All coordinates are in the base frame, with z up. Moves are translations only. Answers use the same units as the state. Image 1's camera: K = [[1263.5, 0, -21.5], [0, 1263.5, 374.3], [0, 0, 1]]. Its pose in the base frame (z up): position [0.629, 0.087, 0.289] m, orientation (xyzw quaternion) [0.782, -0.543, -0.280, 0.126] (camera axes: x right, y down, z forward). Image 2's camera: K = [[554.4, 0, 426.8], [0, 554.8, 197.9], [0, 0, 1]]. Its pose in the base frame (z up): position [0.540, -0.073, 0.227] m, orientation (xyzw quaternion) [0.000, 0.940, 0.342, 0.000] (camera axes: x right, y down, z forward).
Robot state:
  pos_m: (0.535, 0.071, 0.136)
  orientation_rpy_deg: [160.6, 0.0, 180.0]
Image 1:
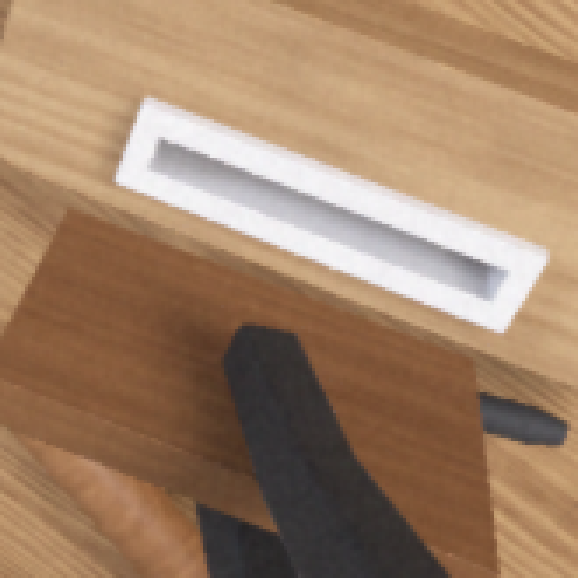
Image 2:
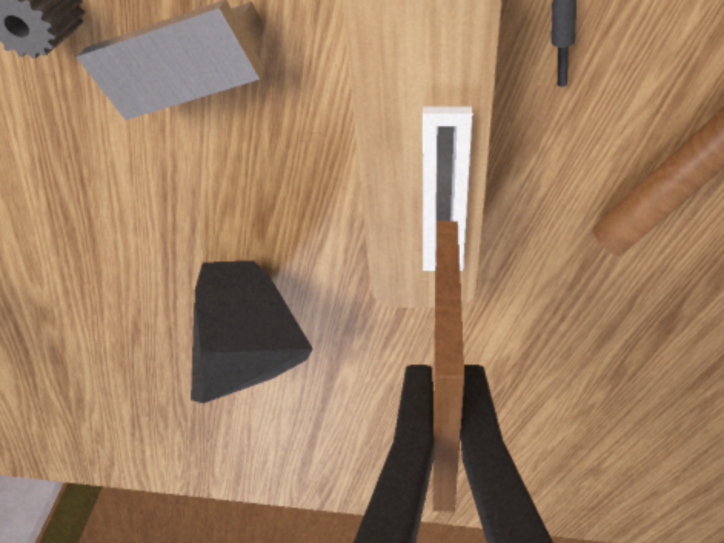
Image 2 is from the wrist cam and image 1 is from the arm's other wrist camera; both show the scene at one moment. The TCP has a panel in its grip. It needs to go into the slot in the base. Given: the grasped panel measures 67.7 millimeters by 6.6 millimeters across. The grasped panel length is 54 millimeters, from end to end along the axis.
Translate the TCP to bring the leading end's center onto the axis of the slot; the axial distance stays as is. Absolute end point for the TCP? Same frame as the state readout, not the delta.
(0.534, 0.064, 0.136)

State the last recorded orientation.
[160.6, 0.0, 180.0]
